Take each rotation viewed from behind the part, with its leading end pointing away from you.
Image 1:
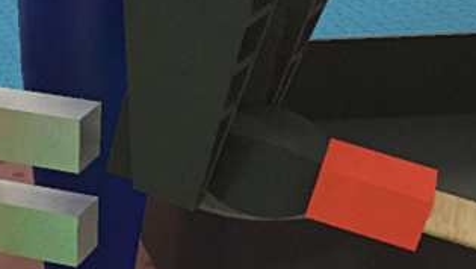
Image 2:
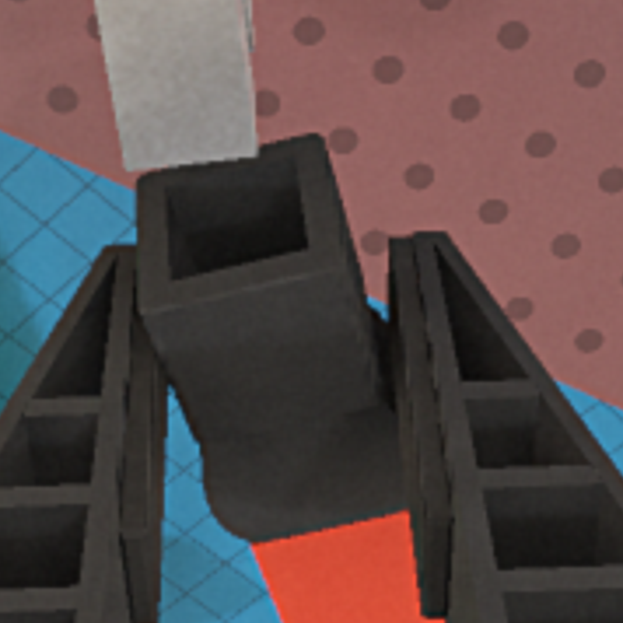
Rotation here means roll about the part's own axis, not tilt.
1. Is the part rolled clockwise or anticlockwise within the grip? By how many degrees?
Clockwise, 4 degrees
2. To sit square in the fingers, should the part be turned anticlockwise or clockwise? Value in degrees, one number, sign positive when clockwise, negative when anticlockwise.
-4
